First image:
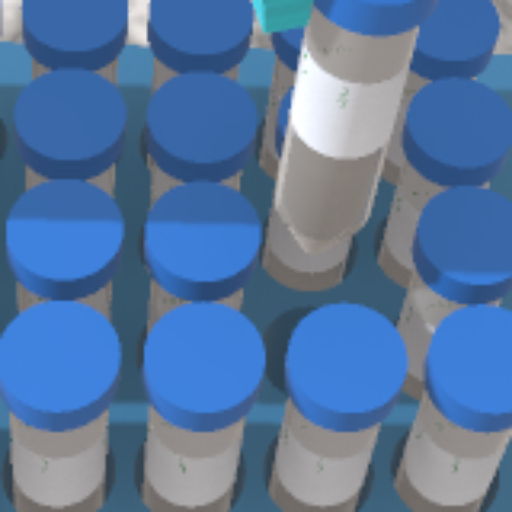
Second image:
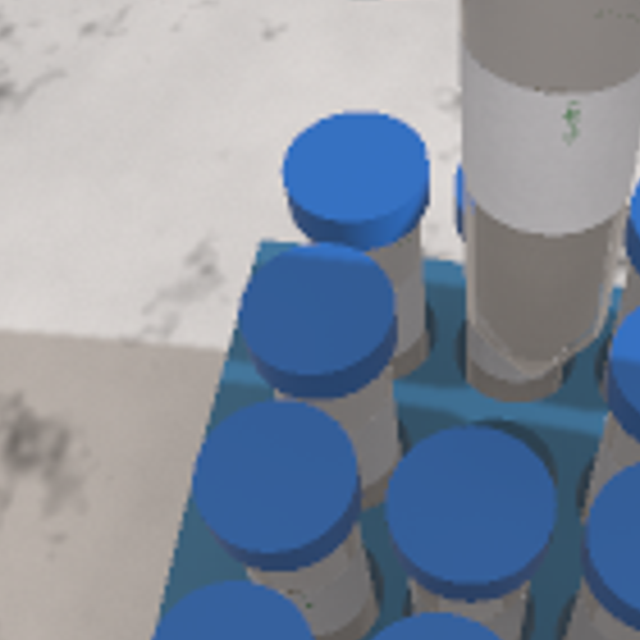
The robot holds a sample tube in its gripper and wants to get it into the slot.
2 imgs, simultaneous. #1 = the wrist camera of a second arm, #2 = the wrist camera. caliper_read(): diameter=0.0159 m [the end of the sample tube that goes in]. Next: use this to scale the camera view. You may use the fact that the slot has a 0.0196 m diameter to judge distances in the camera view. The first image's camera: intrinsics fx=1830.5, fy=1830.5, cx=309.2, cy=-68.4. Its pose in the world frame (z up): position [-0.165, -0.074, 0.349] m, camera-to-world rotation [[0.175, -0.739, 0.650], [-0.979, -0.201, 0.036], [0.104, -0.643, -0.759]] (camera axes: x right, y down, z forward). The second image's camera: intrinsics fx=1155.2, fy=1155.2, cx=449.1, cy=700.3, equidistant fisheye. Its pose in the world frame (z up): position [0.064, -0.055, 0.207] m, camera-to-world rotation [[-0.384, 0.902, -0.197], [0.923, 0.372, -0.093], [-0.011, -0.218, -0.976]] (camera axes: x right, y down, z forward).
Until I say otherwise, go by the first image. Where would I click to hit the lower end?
(313, 244)
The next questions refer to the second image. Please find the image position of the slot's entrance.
(493, 475)
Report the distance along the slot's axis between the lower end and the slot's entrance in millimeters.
38 mm
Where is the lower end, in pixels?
(531, 362)
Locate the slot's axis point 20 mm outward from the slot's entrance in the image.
(497, 417)
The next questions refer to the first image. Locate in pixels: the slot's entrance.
(312, 353)
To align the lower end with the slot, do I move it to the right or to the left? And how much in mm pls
right, 4 mm
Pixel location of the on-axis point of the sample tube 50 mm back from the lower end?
(352, 68)
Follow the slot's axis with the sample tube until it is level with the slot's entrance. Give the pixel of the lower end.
(291, 350)
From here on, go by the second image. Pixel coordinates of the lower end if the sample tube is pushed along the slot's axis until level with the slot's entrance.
(518, 483)
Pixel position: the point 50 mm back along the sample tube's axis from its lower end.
(555, 83)
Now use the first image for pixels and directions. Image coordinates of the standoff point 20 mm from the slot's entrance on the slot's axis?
(324, 300)
